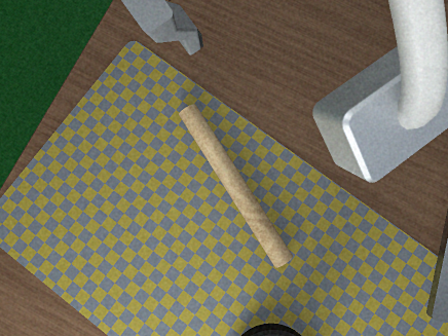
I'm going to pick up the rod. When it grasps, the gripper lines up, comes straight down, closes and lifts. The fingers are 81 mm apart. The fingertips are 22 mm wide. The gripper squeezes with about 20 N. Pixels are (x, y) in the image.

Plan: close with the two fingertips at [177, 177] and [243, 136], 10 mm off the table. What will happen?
It's held firmly, and lifts cleanly.
